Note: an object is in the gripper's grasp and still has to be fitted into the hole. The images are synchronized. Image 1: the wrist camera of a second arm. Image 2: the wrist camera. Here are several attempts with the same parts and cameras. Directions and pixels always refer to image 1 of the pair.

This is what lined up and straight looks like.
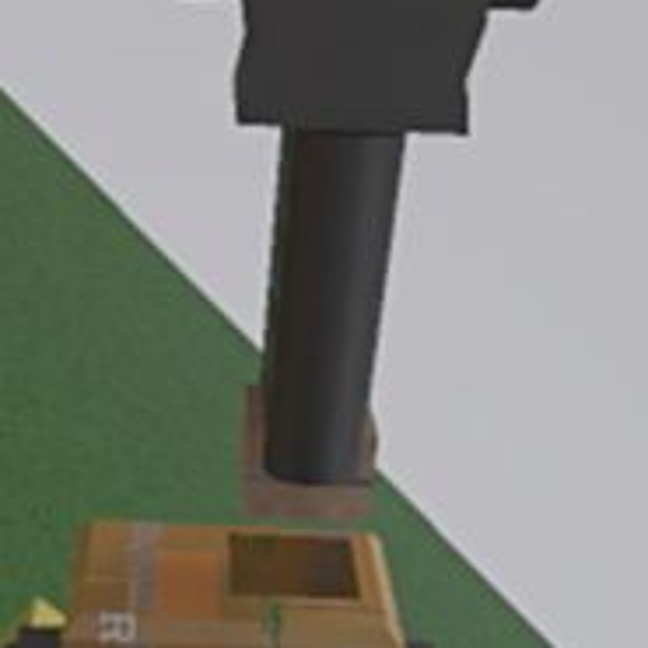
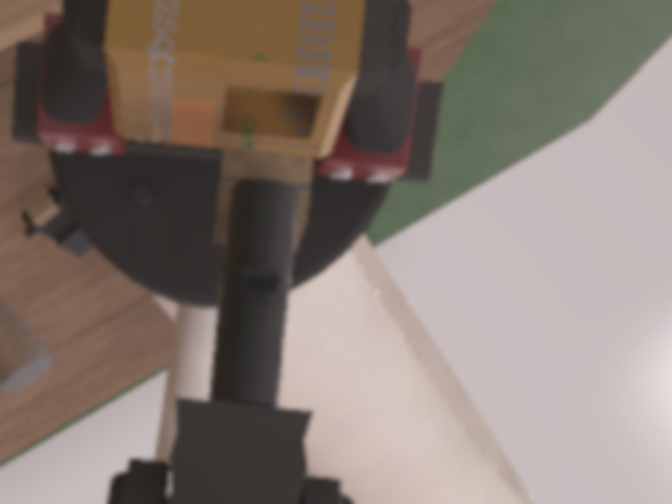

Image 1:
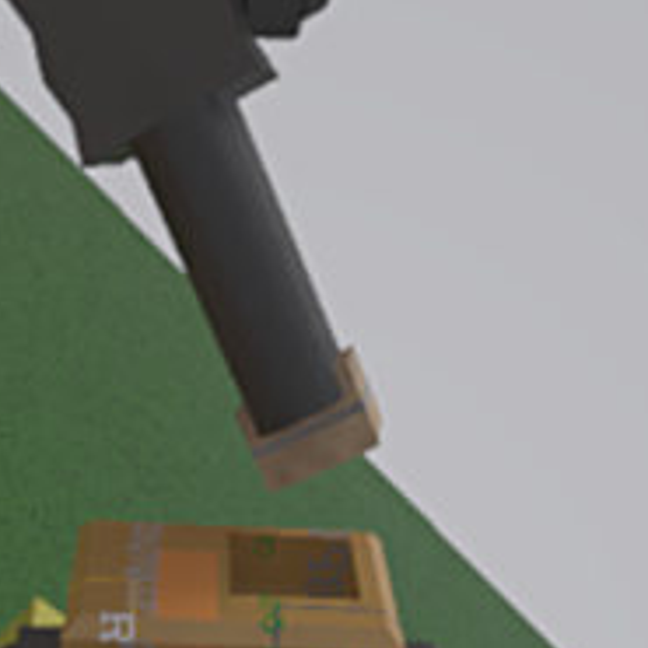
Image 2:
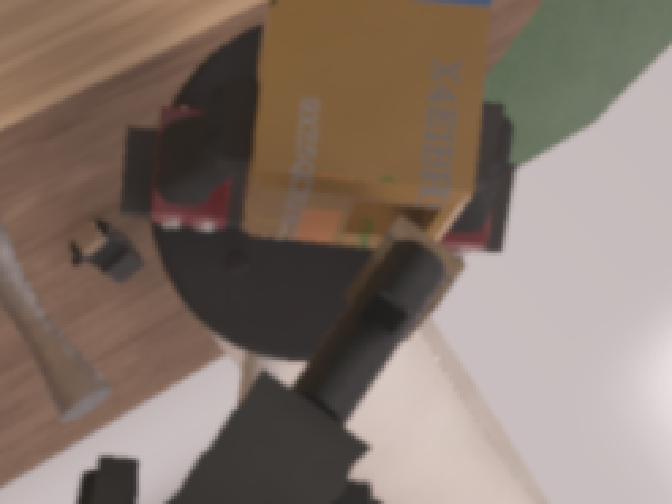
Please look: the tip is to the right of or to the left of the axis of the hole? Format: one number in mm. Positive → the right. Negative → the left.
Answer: +2.7

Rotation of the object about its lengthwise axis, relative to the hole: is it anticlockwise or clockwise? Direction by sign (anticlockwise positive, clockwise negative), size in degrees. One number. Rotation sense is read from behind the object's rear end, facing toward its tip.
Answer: -6.0
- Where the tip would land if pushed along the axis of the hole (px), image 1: [319, 531]
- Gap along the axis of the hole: 9.4 mm

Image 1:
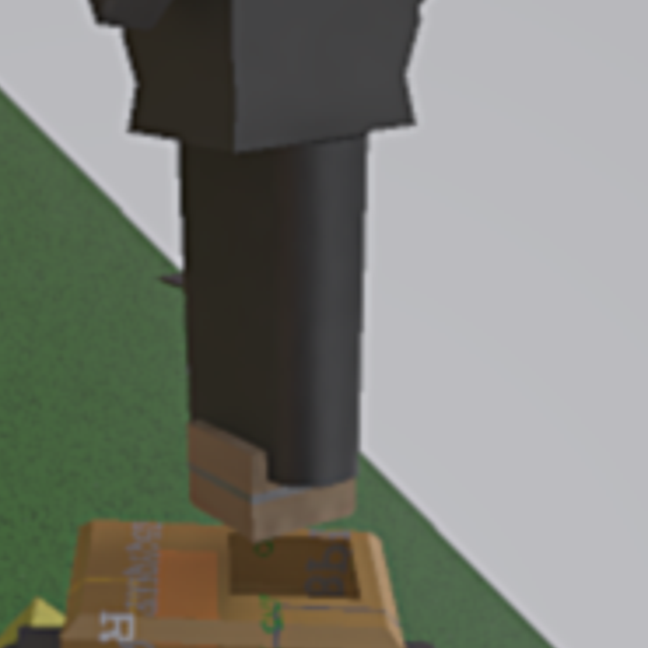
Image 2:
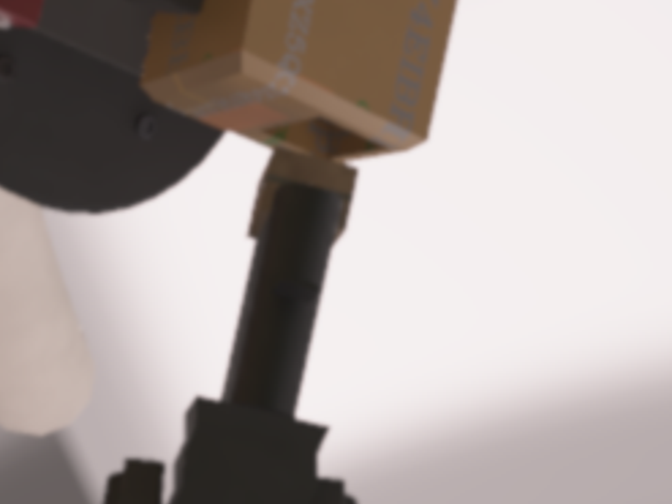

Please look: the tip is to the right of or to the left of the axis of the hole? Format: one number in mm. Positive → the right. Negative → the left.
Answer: -3.0

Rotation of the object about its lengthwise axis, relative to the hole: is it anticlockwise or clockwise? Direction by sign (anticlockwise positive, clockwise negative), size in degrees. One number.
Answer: +30.9
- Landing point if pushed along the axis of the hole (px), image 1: [266, 558]
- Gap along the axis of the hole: 6.0 mm
